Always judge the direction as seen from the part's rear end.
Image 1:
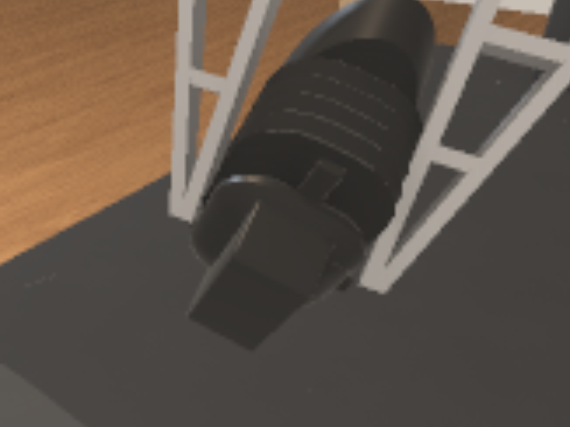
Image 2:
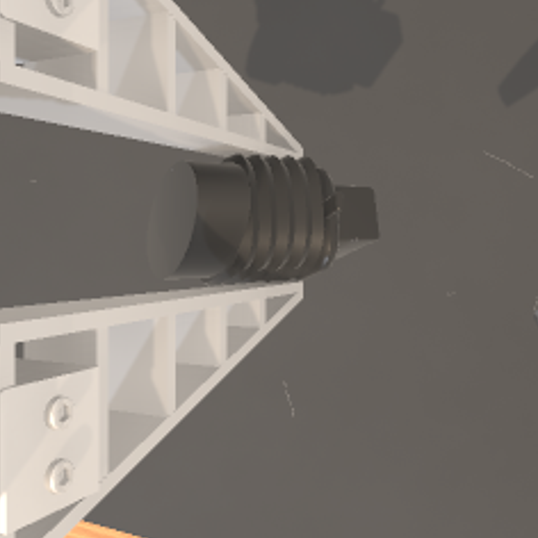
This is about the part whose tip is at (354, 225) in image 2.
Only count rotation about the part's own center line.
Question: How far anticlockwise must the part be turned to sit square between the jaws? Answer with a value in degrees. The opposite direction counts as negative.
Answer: -13
